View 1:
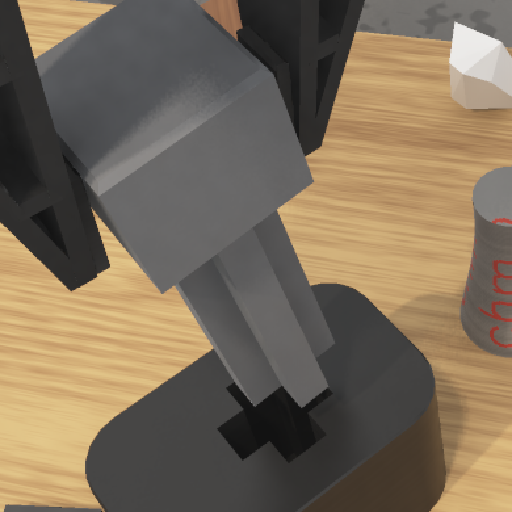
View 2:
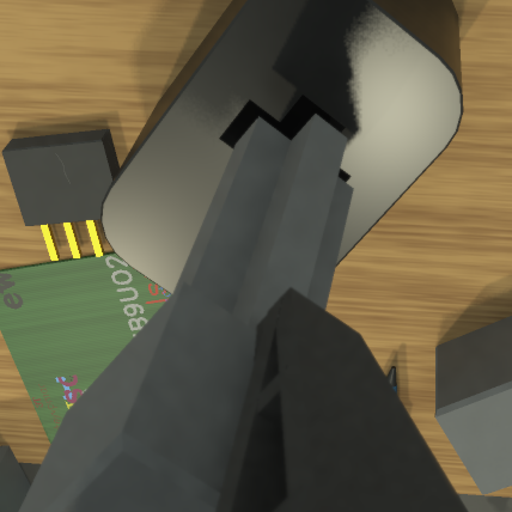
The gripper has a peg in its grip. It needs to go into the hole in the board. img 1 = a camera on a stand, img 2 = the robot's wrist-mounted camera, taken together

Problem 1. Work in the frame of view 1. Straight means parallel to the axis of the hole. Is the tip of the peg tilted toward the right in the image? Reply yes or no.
yes

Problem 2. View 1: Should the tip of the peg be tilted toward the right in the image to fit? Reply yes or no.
no

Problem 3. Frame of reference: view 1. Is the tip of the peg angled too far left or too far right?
Too far right

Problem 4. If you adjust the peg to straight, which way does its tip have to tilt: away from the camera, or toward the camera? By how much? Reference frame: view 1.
Toward the camera, 3 degrees

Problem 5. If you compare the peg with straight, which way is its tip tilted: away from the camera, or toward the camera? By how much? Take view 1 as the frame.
Away from the camera, 3 degrees

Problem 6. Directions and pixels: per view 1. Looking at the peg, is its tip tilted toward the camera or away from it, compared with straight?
away

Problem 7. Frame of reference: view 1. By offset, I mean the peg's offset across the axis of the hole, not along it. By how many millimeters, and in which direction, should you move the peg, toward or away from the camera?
2 mm toward the camera

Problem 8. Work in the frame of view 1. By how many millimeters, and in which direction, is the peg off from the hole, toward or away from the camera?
2 mm away from the camera

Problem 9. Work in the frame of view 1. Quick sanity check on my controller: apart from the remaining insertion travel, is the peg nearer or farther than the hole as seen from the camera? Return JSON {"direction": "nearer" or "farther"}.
{"direction": "farther"}

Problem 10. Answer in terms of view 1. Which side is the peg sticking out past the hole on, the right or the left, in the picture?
right

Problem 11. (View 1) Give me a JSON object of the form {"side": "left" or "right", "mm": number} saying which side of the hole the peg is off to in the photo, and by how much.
{"side": "right", "mm": 5}
